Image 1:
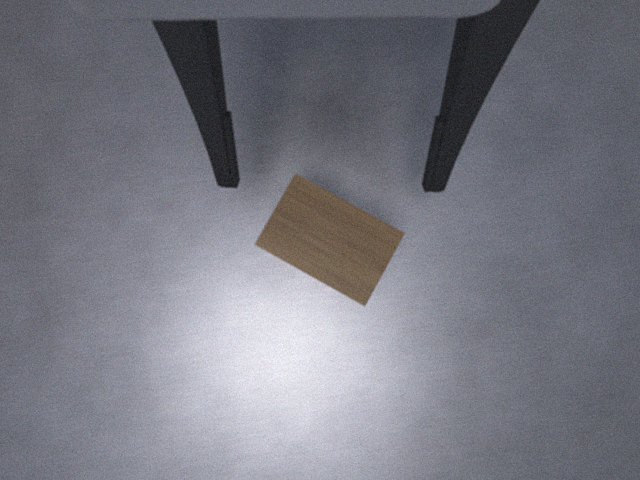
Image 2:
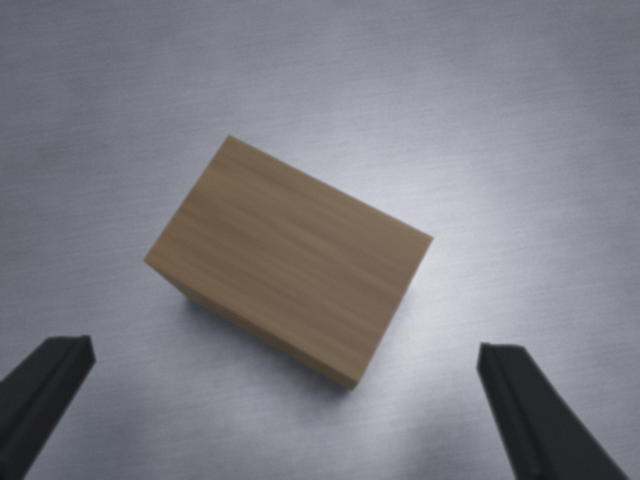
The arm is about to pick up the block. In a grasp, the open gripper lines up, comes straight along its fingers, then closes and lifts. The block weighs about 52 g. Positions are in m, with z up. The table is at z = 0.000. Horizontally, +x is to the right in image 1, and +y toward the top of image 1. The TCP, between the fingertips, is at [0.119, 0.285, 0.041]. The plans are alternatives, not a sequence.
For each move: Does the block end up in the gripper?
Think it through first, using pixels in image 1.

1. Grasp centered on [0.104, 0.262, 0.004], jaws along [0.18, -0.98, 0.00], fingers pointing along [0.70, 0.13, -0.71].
Open fingertips: [287, 167] and [314, 319]
Their height above the table: 0.004 m
Way in: clear.
The fingers overlap it by 0.029 m from their tips.
They meet a corner or a slope.
That's too steep for friction to hold.
Answer: No.

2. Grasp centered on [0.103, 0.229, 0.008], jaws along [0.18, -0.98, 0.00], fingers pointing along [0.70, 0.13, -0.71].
Open fingertips: [285, 227] and [312, 386]
Their height above the table: 0.008 m
Way in: a finger hits the block at [273, 226].
Answer: No.

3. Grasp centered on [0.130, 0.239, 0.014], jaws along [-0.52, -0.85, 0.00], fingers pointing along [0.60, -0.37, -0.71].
Open fingertips: [308, 356] and [392, 216]
Their height above the table: 0.014 m
Way in: clear.
The fingers overlap it by 0.040 m from their tips.
Width at the pads: 0.037 m
Once gripped, the pads press on it head-on.
Weight: about 52 g
Center of mass: [328, 242]
The pads can hold that.
Answer: Yes.

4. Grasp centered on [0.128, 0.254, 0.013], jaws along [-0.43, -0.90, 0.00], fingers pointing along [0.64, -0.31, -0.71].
Open fingertips: [311, 331] and [380, 185]
Their height above the table: 0.013 m
Way in: clear.
The fingers overlap it by 0.041 m from their tips.
Width at the pads: 0.038 m
Once gripped, the pads press on it head-on.
Weight: about 52 g
Center of mass: [328, 242]
The pads can hold that.
Answer: Yes.

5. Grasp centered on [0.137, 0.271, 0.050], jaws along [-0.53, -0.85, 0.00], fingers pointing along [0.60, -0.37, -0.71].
Open fingertips: [320, 296] and [422, 132]
Their height above the table: 0.050 m
Way in: clear.
Between the pads: nothing. They close 0.011 m short of it.
Answer: No.

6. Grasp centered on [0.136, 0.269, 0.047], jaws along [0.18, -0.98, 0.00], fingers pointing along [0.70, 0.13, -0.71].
Open fingertips: [352, 127] and [388, 313]
Their height above the table: 0.047 m
Way in: clear.
Between the pads: nothing. They close 0.007 m to the side of it.
Answer: No.
